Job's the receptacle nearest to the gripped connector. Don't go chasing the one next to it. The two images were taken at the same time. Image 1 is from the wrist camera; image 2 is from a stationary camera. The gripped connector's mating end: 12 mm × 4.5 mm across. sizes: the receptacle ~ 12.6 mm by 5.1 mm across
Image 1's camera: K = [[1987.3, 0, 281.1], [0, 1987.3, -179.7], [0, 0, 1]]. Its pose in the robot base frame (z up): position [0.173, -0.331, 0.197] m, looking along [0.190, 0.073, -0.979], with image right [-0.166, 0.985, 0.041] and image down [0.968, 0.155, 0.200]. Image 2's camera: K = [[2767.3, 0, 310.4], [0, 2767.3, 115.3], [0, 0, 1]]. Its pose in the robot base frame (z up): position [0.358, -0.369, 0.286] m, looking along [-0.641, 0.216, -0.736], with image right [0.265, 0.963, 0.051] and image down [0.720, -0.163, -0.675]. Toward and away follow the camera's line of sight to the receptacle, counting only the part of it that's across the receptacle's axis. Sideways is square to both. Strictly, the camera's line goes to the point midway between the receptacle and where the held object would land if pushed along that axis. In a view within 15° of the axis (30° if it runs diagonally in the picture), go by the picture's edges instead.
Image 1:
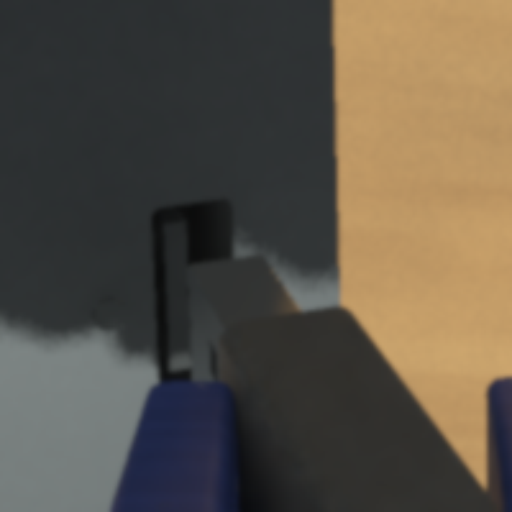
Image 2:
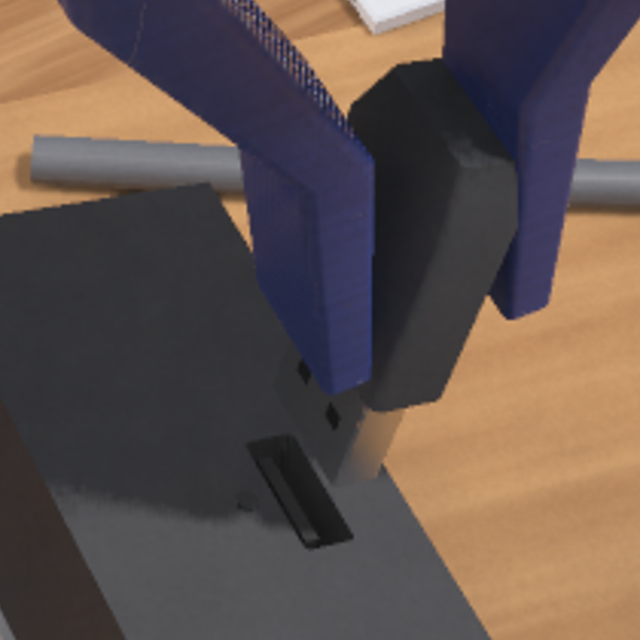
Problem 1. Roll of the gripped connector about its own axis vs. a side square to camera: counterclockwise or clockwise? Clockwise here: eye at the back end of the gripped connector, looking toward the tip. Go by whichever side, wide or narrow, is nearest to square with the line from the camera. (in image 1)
clockwise
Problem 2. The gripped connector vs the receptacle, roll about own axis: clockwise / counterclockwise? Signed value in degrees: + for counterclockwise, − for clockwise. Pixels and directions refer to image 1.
0
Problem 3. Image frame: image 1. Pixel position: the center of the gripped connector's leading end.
[228, 355]
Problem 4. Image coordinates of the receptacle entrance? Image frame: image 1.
[195, 299]
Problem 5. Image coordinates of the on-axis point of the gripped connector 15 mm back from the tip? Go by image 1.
[305, 486]
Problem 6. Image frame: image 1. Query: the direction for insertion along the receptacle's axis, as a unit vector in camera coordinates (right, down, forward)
[-0.28, -0.18, 0.94]
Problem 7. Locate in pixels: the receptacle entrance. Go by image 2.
[299, 490]
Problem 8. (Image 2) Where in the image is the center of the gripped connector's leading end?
[323, 432]
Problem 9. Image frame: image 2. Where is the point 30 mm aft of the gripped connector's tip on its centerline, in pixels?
[424, 185]
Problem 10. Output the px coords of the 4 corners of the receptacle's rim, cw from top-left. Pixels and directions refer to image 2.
[243, 442], [292, 432], [355, 539], [306, 551]
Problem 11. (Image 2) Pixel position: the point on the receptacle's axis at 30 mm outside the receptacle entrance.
[396, 253]
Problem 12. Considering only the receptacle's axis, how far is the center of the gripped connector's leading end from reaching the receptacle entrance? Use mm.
7.8 mm
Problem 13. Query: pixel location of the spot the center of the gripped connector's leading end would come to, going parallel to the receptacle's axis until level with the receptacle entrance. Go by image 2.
[299, 490]
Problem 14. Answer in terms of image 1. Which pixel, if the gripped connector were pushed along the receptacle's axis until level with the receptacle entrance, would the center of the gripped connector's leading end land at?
[196, 299]
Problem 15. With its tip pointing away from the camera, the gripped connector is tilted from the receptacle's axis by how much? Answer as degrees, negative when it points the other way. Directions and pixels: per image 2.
0
